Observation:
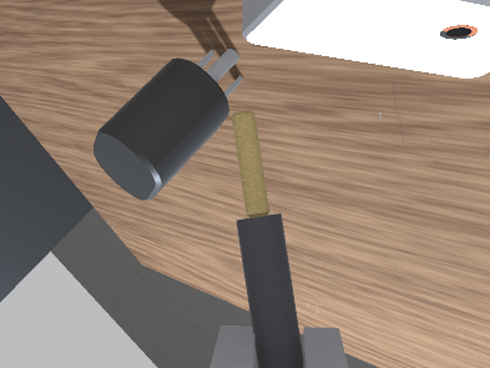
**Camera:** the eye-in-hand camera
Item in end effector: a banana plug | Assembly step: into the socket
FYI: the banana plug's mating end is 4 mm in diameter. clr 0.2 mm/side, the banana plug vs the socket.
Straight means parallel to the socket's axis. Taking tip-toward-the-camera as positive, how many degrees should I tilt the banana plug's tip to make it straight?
-11 degrees
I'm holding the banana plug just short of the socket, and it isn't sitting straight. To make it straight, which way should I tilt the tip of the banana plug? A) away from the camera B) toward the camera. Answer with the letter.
A
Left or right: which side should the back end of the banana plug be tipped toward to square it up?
Left
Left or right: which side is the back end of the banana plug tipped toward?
Right
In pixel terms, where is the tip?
(242, 111)
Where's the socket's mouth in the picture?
(458, 32)
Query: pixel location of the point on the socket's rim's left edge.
(445, 32)
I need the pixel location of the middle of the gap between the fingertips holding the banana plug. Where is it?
(279, 335)
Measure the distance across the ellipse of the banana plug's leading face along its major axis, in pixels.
16 px
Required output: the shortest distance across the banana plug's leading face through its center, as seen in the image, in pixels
2 px
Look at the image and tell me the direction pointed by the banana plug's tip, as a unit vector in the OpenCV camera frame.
[-0.15, -0.99, 0.02]
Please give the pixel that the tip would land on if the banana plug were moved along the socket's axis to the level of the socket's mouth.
(244, 29)
